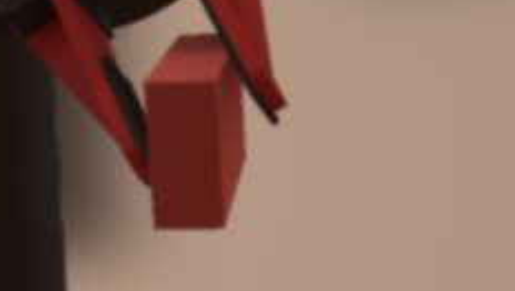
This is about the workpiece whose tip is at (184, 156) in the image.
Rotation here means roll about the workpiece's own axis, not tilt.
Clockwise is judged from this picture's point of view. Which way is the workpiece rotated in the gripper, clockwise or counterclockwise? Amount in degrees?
clockwise, 29 degrees
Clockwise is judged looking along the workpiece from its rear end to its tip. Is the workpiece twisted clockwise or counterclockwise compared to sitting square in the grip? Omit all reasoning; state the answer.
counterclockwise
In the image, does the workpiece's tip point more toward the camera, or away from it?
toward
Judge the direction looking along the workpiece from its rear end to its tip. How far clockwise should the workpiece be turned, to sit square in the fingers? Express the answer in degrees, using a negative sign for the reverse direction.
29
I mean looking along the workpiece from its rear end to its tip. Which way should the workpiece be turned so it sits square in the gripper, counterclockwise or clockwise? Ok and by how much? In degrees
clockwise, 29 degrees
